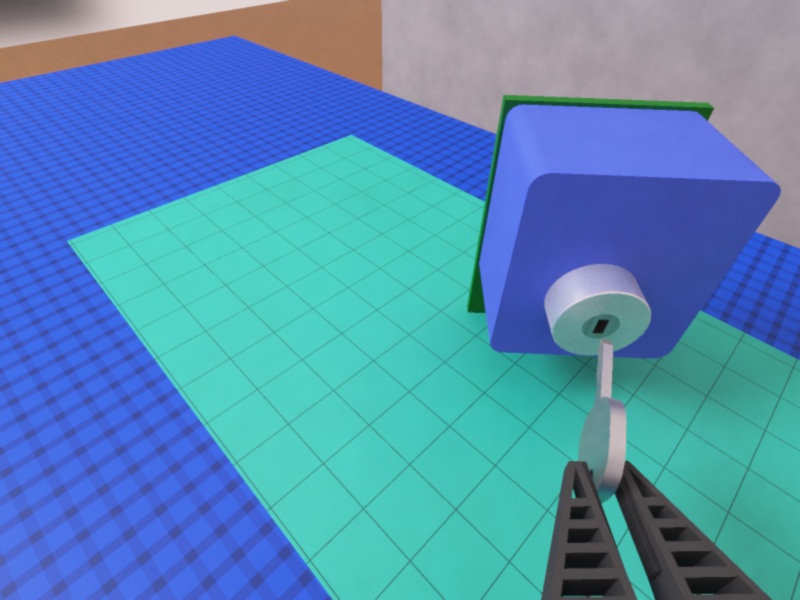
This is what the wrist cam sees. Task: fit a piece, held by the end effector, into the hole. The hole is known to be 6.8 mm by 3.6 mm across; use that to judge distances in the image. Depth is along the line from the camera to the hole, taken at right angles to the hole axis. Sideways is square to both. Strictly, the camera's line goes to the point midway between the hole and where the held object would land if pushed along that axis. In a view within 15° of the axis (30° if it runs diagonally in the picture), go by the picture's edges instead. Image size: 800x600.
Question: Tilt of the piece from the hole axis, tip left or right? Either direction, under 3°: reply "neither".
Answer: right

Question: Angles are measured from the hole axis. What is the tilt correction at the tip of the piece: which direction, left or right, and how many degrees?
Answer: Left, 18°

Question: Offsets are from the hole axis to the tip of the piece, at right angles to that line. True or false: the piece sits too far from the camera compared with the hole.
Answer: False

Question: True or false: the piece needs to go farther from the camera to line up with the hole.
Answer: True
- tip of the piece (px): (605, 341)
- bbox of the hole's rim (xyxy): [591, 319, 609, 333]
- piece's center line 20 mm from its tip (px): (602, 397)
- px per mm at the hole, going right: 3.3
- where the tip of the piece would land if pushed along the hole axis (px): (599, 324)
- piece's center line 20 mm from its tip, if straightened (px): (625, 395)
